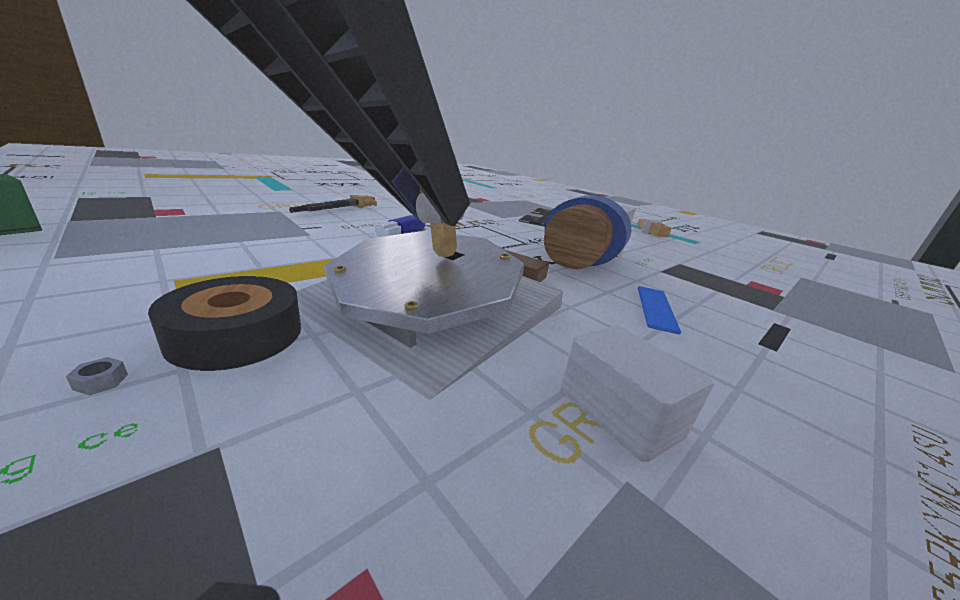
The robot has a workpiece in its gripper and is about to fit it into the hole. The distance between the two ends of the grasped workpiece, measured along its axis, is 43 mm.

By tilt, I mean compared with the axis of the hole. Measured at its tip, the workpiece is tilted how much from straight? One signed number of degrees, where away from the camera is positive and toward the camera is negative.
-14.1°
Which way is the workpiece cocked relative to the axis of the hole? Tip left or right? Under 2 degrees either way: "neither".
Right
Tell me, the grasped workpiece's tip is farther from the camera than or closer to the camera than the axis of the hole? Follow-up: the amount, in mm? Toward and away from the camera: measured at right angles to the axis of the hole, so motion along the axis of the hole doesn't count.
5.1 mm closer
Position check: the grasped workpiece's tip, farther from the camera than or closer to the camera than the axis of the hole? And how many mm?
5.1 mm closer
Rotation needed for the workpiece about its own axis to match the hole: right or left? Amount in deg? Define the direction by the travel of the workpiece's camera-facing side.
Can't tell exactly from this view: somewhere between 13.0 degrees left and 14.0 degrees right. A closer look or another angle would help.
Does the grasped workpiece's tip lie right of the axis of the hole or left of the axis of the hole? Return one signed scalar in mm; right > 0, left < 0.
-2.8
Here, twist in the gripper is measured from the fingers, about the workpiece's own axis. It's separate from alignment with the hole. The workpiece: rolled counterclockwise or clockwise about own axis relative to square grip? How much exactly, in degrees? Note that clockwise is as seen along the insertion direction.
Can't tell exactly from this view: somewhere between 6.0 degrees clockwise and 22.0 degrees counterclockwise. A closer look or another angle would help.
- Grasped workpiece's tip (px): [445, 255]
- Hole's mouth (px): [451, 255]
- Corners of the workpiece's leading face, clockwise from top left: [438, 256], [445, 254], [452, 255], [446, 256]
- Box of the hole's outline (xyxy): [439, 250, 464, 260]
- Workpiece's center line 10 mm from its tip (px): [443, 234]
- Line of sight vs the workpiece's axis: 80.6 degrees
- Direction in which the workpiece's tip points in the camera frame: [0.07, 0.95, 0.29]
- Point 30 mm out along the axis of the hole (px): [452, 191]
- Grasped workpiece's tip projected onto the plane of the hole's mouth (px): [445, 259]
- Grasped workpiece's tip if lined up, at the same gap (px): [451, 251]
